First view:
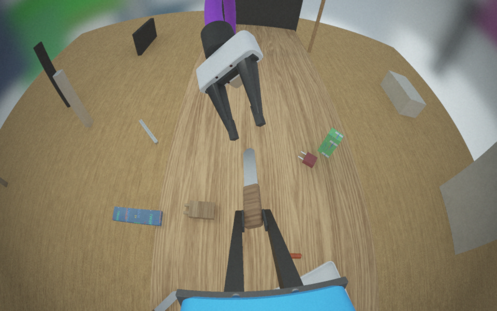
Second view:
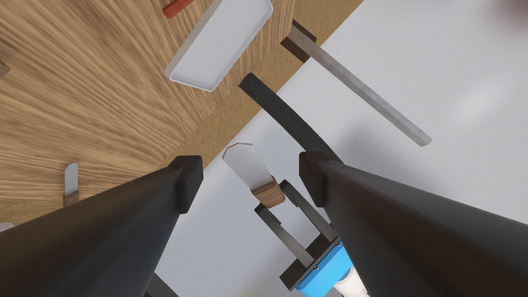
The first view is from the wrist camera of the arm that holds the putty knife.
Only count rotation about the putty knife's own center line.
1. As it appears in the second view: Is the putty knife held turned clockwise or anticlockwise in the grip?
clockwise
